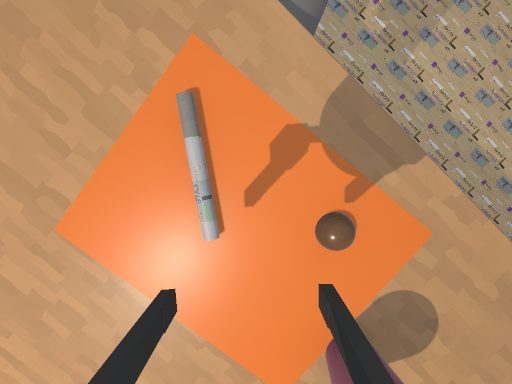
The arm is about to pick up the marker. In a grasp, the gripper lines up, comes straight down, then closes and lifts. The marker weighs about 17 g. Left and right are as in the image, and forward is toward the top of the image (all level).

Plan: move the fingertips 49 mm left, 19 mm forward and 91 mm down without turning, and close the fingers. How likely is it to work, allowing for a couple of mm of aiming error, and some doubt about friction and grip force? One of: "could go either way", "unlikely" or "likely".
likely

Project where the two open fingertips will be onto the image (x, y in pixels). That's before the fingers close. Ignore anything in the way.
(161, 227) and (245, 224)

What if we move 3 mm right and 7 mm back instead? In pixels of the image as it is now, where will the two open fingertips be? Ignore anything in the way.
(182, 310) and (323, 305)

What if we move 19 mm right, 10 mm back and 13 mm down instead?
(212, 302) and (341, 298)

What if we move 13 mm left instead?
(154, 299) and (296, 295)

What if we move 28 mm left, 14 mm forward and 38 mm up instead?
(77, 322) and (277, 316)

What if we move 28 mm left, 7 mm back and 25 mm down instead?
(151, 287) and (269, 283)

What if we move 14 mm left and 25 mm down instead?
(170, 278) and (289, 274)

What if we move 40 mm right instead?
(242, 300) and (385, 295)
